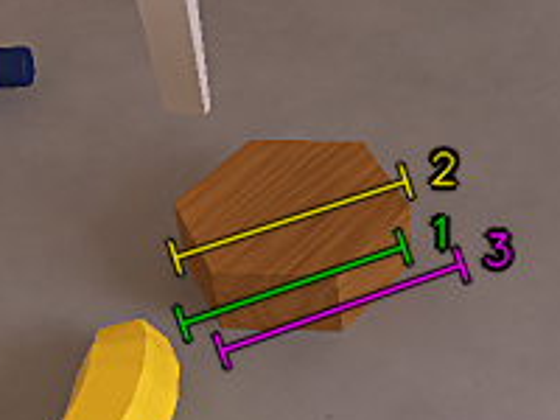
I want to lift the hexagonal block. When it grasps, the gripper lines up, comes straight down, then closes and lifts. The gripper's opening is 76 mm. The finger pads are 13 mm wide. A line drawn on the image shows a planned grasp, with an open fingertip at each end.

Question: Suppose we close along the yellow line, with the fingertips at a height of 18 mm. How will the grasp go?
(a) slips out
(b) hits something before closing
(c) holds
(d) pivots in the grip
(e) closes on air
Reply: c
